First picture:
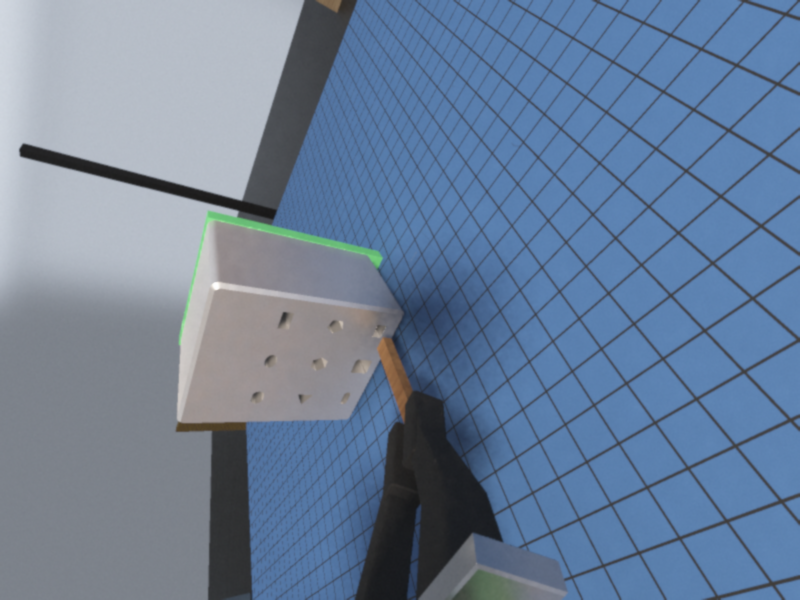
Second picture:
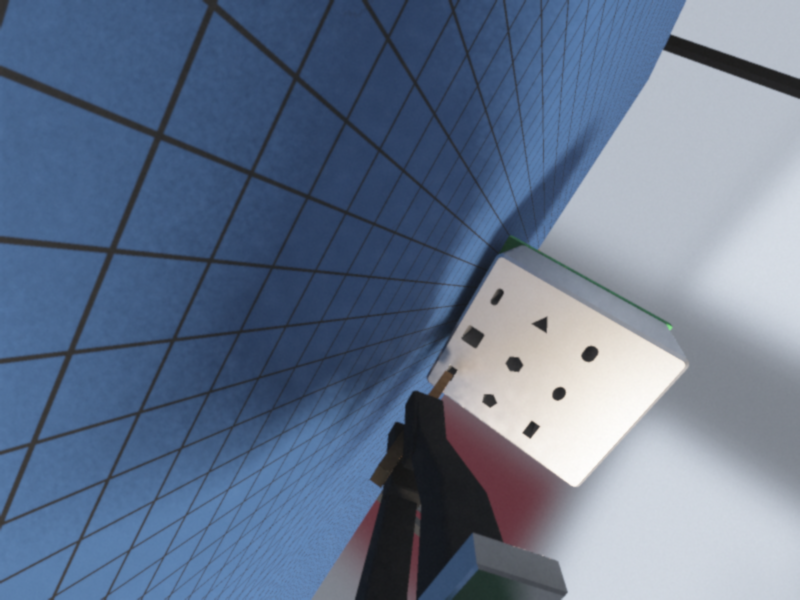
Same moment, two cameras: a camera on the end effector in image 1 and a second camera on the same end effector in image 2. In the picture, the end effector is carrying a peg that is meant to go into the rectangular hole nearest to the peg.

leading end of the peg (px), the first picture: [383, 343]
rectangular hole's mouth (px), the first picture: [379, 331]
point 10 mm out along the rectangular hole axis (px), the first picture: [386, 345]
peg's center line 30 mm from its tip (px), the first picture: [402, 391]
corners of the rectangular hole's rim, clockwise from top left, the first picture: [378, 325], [386, 326], [380, 337], [372, 336]
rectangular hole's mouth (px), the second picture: [450, 372]
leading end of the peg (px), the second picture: [446, 378]
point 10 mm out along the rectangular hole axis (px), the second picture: [443, 380]
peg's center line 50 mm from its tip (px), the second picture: [410, 430]
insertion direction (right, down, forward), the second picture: [0.44, -0.19, 0.88]
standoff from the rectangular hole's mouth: 7.9 mm
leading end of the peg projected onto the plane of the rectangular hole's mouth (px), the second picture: [451, 372]
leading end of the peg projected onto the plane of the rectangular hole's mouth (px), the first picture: [378, 332]

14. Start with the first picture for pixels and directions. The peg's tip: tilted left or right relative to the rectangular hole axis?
right

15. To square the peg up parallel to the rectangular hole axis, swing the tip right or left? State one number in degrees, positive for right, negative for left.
-4

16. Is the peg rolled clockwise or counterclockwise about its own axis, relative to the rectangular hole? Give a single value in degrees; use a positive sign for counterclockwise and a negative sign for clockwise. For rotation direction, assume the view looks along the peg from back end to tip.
0

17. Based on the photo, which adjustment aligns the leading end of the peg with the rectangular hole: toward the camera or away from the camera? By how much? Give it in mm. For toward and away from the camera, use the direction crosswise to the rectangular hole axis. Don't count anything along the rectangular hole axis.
toward, 0.2 mm

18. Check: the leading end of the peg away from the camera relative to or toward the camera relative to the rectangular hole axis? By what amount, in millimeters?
away, 0.2 mm
